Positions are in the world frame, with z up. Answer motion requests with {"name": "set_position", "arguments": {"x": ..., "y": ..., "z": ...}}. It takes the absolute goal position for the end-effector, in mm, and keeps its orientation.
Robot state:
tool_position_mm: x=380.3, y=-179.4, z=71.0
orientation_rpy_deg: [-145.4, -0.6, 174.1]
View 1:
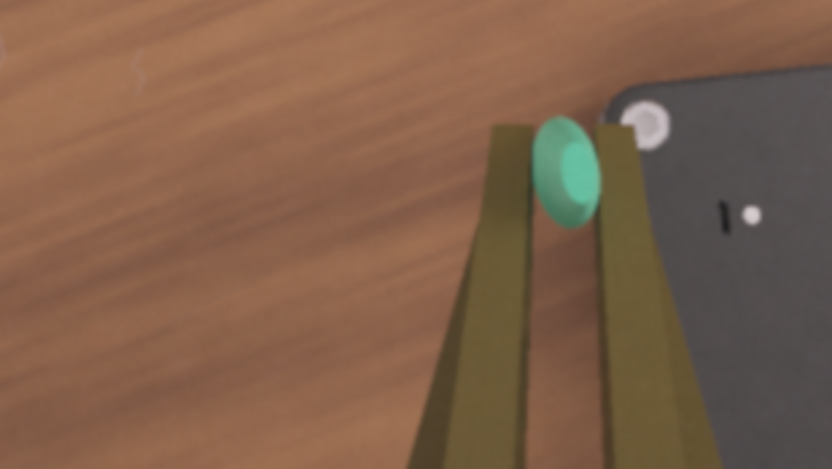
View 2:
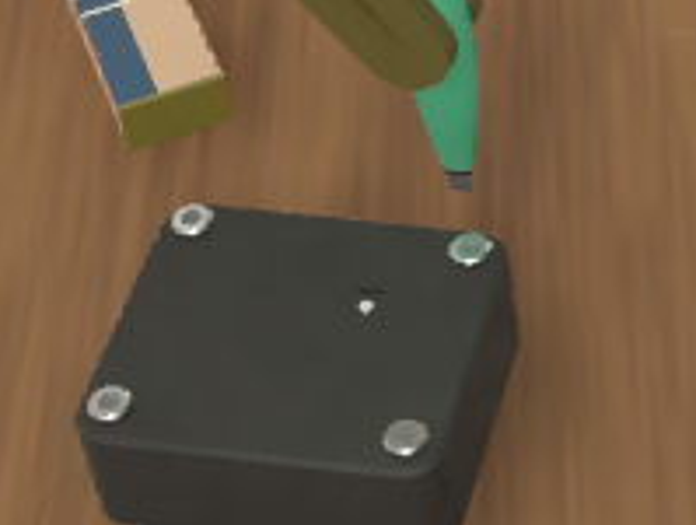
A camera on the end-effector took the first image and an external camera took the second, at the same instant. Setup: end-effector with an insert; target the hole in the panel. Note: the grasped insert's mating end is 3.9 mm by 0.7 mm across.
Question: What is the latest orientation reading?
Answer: [-145.4, -0.6, 174.1]
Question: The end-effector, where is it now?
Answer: x=380.3, y=-179.4, z=71.0
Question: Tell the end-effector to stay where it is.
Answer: {"name": "set_position", "arguments": {"x": 380.3, "y": -179.4, "z": 71.0}}
